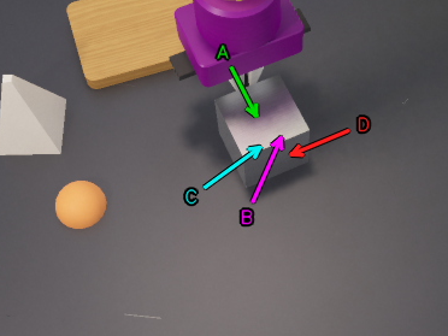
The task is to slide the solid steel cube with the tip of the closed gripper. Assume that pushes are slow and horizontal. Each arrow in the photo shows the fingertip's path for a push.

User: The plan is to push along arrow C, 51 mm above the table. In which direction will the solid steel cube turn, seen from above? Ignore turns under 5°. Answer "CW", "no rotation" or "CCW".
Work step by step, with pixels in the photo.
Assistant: The push goes from (205, 187) to (259, 147).
In the photo, it goes mostly right.
The center of mass is at (262, 131). Projected to the push's height, it's at (261, 118).
The push's line passes below the center of mass.
Pushing right, below the center of mass, turns it counterclockwise.
Answer: CCW
